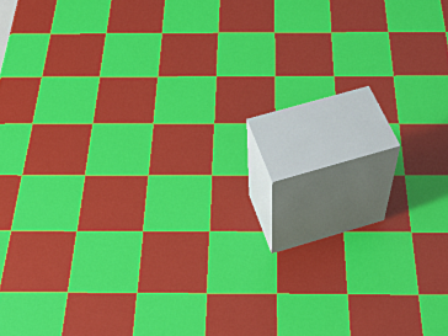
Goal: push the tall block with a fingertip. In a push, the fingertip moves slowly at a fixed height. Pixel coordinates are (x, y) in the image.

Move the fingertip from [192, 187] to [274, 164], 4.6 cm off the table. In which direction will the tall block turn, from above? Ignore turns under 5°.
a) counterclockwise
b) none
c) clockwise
b

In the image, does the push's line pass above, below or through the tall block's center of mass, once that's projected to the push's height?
Through it

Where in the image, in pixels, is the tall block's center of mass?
[318, 172]

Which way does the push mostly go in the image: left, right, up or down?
right
